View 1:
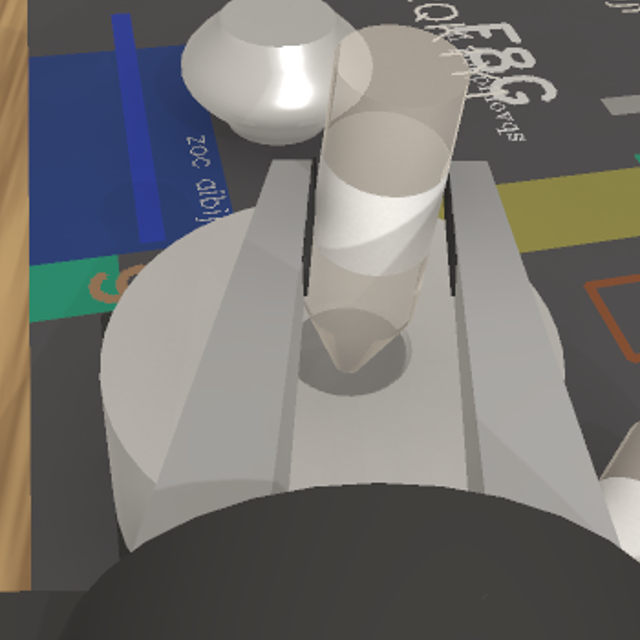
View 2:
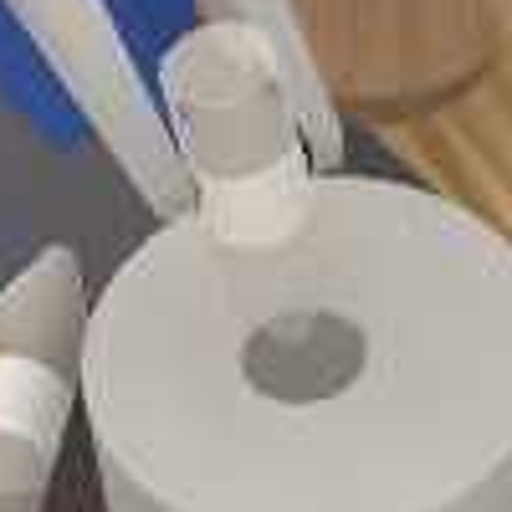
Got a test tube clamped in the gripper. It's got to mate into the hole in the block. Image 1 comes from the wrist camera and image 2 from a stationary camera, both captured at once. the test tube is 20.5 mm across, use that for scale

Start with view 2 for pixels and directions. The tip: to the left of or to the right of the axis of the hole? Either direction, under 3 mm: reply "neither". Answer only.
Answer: neither
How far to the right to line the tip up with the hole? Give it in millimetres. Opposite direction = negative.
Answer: 1.3
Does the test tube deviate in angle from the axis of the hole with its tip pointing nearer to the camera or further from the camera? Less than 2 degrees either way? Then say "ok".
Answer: Nearer
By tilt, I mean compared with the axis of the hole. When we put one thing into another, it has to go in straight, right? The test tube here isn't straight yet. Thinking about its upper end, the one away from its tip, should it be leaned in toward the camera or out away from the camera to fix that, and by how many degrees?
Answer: In toward the camera, 2.9 degrees.
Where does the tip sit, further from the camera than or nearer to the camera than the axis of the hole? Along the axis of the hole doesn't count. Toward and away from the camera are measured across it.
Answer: Further
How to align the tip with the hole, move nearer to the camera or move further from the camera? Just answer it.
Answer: Nearer
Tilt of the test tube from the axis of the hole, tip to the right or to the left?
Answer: Right
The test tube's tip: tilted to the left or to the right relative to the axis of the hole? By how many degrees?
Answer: 5.4 degrees right
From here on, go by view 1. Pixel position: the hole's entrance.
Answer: (348, 346)
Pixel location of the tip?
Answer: (347, 362)
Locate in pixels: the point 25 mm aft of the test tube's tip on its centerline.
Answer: (364, 271)
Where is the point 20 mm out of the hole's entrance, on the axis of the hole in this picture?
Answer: (352, 268)
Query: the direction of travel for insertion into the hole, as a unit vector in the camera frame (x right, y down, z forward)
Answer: [-0.07, 0.83, 0.55]
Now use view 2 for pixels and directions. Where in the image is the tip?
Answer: (294, 334)
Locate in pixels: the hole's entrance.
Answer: (303, 352)
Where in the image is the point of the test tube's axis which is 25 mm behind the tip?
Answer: (268, 243)
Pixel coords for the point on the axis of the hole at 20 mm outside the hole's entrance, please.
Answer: (294, 282)
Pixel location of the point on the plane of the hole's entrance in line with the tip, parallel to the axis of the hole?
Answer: (294, 336)
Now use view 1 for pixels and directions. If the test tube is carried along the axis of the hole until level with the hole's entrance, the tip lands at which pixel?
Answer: (347, 363)
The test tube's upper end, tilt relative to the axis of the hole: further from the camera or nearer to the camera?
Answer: Nearer
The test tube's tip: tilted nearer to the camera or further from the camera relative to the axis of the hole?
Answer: Further
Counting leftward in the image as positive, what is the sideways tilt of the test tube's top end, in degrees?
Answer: -4.4°
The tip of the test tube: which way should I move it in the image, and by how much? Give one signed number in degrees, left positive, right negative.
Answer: -4.4°
